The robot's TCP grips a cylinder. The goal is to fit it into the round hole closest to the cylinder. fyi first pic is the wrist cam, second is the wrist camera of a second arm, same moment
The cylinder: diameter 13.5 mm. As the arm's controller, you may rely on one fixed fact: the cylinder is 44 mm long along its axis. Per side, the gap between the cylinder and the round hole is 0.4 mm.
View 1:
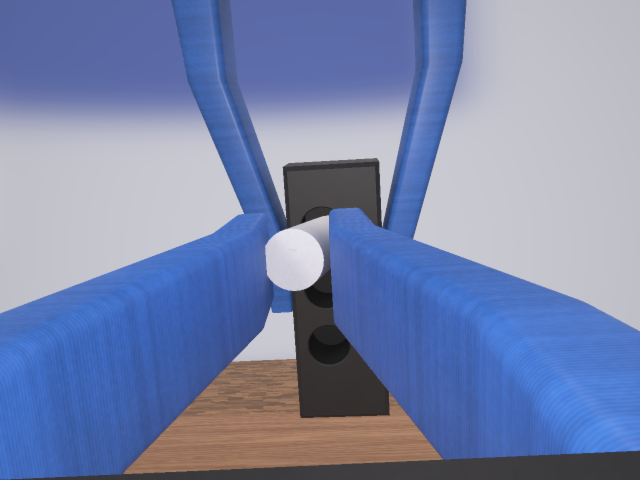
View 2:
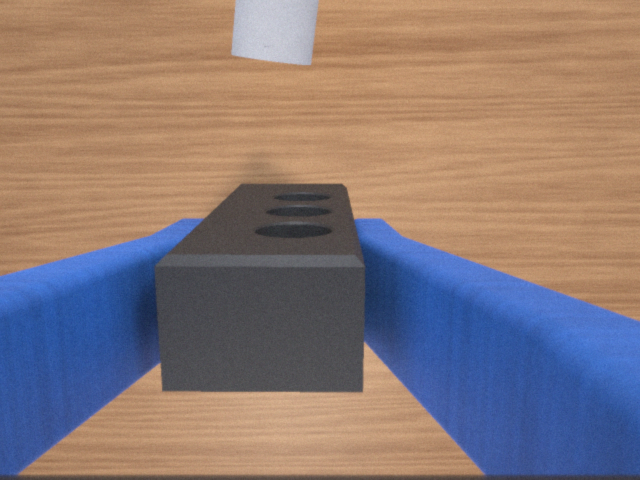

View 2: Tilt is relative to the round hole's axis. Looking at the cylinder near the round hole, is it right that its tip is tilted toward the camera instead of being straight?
No
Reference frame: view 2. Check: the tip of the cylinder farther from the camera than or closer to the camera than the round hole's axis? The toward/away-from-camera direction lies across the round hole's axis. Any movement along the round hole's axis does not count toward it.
closer
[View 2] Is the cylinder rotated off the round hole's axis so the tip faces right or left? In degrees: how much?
7 degrees left
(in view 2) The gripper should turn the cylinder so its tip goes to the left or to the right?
So the tip goes to the right.
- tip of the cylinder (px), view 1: [328, 239]
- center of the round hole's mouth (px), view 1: [322, 228]
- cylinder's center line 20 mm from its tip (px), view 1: [314, 247]
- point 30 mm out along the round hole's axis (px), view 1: [317, 246]
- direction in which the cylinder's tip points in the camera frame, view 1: [0.19, -0.11, 0.98]
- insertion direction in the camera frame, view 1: [0.05, -0.19, 0.98]
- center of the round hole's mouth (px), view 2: [293, 229]
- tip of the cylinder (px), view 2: [271, 59]
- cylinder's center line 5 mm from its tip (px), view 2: [274, 28]
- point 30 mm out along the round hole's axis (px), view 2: [291, 58]
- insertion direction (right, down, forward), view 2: [0.00, 0.97, 0.22]
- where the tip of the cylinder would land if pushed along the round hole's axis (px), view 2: [274, 231]
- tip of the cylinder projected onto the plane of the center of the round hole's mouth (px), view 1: [331, 223]
